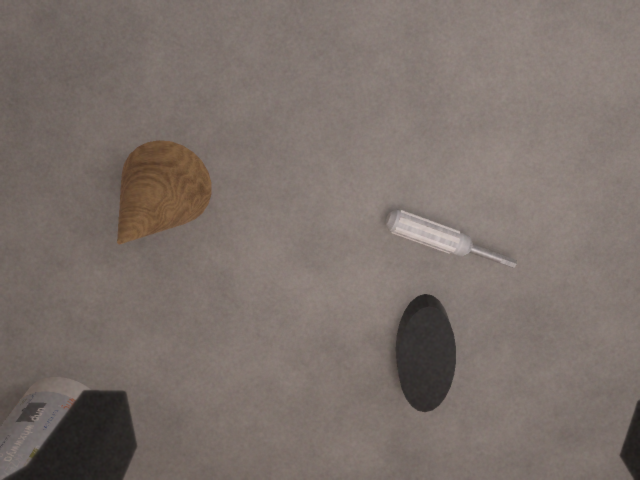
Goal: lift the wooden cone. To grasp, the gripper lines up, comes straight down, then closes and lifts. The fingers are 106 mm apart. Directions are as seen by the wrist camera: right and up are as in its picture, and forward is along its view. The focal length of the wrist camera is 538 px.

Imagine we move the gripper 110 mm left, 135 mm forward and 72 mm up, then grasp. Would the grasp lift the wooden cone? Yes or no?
No

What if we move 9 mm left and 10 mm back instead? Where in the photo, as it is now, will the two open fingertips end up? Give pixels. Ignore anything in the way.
[70, 436] and [611, 446]

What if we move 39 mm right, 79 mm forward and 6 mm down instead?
[315, 364] and [610, 368]
